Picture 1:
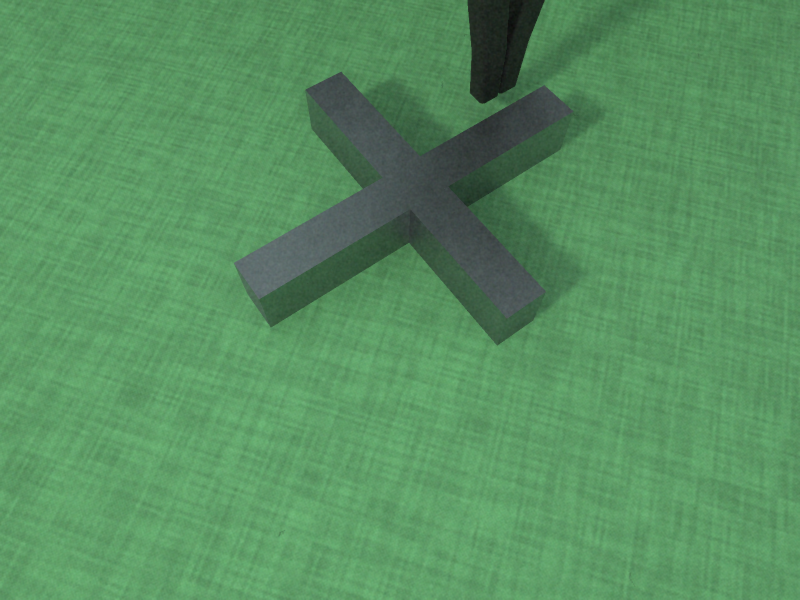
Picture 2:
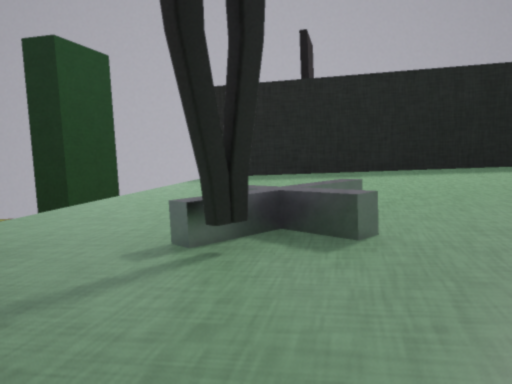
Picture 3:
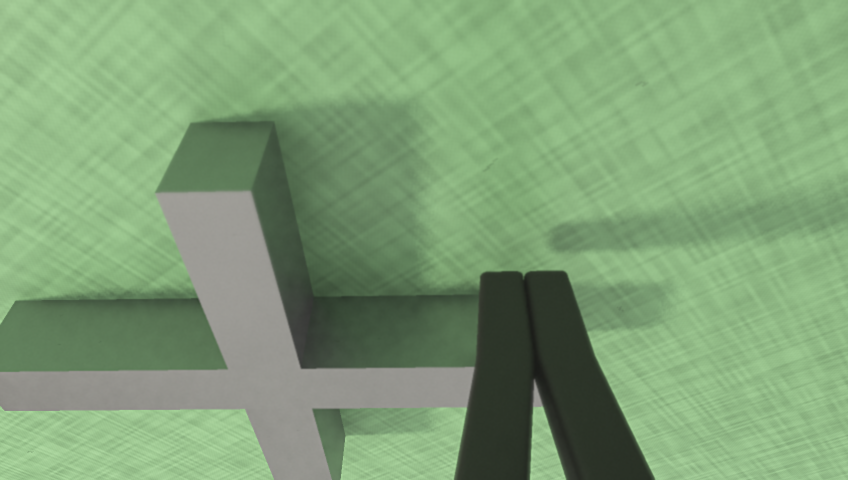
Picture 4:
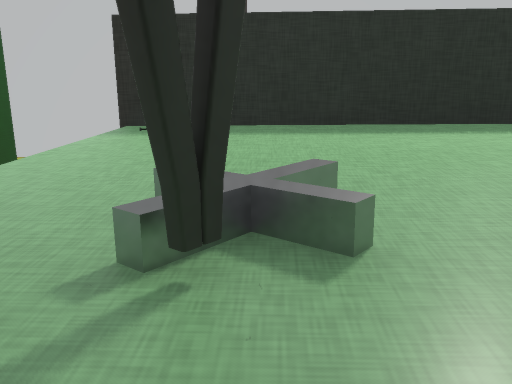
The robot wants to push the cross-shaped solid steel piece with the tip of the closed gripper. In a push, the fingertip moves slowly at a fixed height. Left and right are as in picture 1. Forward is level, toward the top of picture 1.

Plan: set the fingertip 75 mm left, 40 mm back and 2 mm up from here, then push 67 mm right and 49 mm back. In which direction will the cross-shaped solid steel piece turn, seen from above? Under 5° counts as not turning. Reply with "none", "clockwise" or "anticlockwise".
anticlockwise
